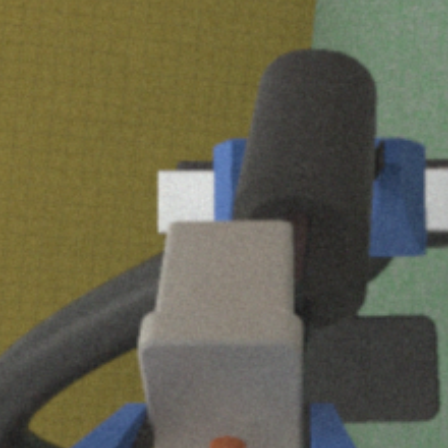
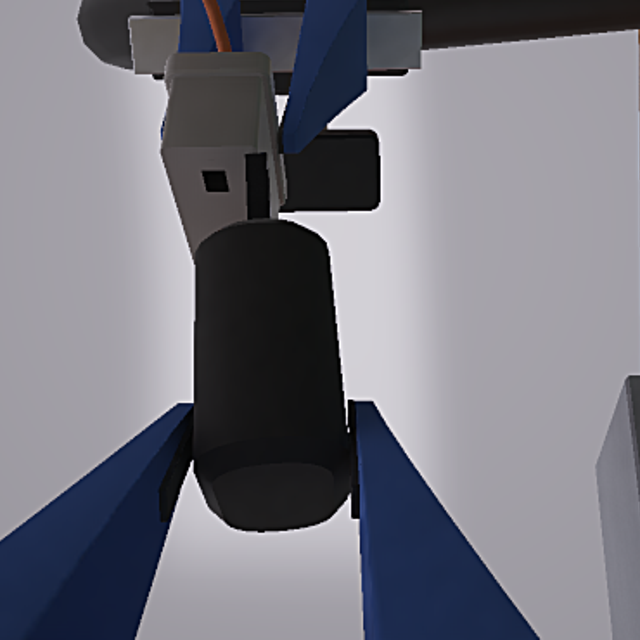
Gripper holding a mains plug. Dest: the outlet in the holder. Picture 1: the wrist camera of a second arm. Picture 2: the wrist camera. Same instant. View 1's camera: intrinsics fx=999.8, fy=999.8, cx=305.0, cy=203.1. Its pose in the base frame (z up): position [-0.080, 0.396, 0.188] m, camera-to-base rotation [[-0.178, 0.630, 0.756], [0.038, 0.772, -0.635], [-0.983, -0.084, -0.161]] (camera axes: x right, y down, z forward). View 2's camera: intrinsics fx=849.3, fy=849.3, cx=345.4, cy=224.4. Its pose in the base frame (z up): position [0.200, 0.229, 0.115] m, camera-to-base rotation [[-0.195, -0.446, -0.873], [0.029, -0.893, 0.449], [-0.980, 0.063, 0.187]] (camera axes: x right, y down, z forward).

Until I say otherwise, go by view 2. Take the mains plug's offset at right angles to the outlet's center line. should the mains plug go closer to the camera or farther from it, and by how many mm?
farther from the camera, 7.3 mm

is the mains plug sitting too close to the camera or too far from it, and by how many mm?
too close to the camera, 7.3 mm

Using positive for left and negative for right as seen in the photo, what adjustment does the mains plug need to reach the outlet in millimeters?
+7.4 mm

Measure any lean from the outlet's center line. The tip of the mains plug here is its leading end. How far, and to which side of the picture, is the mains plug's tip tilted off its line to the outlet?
5° to the left

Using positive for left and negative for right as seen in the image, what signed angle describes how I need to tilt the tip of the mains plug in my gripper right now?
-5°

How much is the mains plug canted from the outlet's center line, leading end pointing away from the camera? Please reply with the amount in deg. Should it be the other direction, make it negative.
+1

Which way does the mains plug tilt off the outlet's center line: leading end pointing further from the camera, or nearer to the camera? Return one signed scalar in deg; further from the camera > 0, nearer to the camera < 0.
+1
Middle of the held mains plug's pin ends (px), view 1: (290,342)
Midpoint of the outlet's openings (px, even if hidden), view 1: (236,319)
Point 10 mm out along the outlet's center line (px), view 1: (239,274)
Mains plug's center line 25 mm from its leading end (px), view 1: (304,236)
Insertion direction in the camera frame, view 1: [0.00, 0.67, -0.75]
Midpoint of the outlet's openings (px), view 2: (223,214)
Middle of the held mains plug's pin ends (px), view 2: (261,197)
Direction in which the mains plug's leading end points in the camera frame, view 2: [-0.10, -0.81, 0.58]
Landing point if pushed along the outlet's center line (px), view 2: (261,196)
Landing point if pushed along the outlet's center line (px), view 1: (290,343)

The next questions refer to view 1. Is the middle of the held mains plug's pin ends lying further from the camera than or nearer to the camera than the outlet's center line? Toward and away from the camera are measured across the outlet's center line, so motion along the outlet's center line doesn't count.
Further

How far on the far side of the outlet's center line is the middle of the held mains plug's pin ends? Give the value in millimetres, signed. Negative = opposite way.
+5.5
